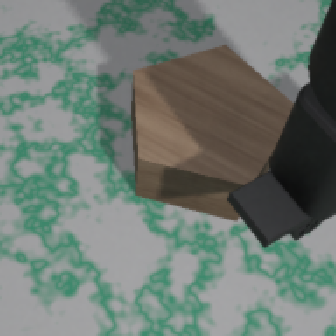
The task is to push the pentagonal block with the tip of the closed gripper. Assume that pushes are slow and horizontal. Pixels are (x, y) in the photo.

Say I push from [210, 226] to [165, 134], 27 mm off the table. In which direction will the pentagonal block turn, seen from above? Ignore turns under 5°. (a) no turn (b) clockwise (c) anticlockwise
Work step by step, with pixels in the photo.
In the photo, it goes mostly up.
The center of mass is at [204, 131]. Projected to the push's height, it's at [207, 120].
The push's line passes left of the center of mass.
Pushing up, left of the center of mass, turns it clockwise.
Answer: b
